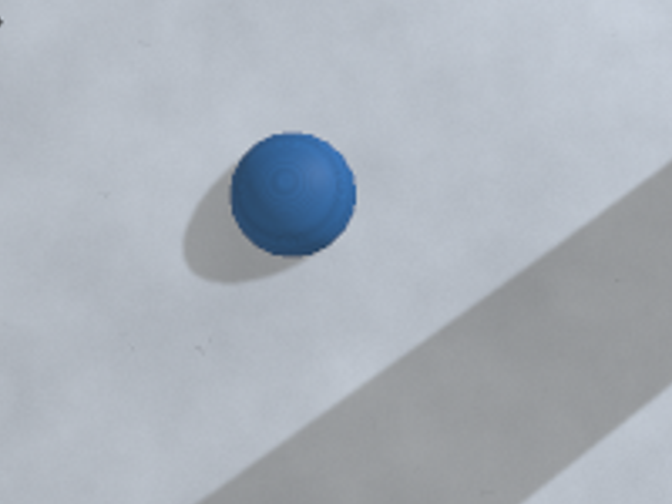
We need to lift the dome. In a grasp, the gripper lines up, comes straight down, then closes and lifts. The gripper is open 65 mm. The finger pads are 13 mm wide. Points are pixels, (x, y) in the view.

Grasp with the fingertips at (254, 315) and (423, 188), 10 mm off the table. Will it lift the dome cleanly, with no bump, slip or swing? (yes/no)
no
